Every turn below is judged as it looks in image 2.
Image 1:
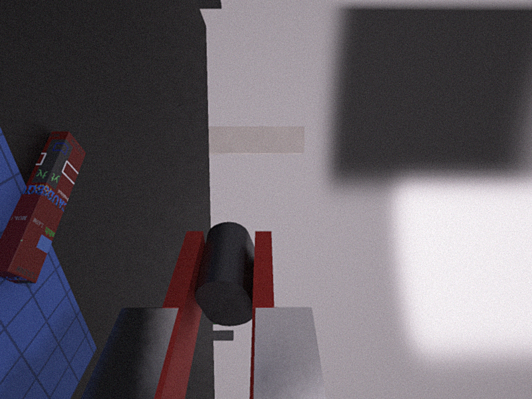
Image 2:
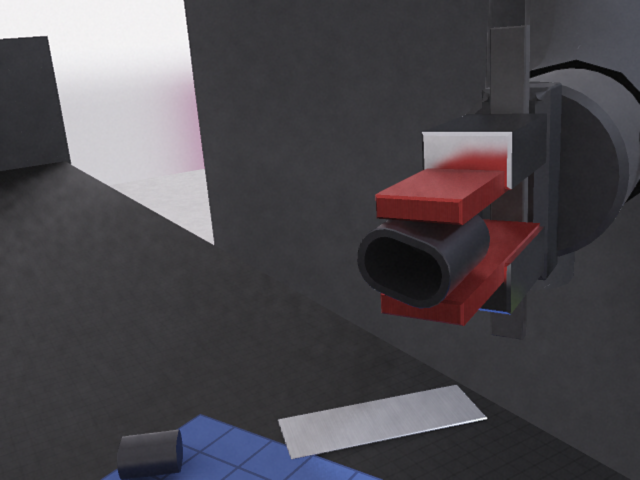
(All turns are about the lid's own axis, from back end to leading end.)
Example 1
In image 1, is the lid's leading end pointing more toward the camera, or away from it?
away

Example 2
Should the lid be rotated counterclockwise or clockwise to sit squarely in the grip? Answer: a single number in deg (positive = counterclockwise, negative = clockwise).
+17

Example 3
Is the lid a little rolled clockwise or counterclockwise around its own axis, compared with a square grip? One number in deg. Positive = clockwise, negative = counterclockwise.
+17
